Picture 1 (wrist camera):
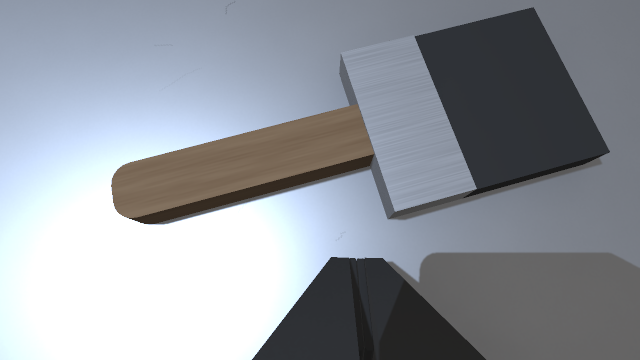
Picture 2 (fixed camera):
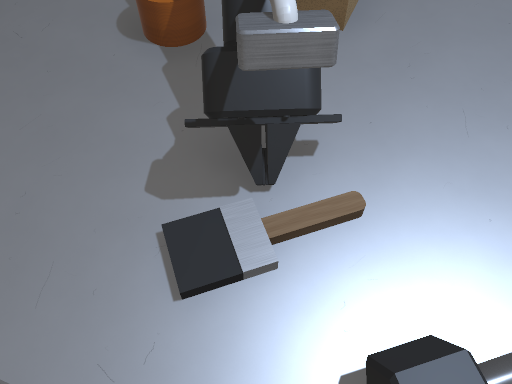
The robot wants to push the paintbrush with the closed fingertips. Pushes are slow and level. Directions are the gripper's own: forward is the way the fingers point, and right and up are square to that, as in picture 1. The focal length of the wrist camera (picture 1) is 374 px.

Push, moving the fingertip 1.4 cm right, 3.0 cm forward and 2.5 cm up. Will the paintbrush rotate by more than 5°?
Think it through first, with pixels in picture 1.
The push goes from [355, 270] to [397, 150].
In picture 1, it goes mostly up.
The center of mass is at [393, 127].
The push's line passes right of the center of mass.
Pushing up, right of the center of mass, turns it counterclockwise.
Answer: Yes
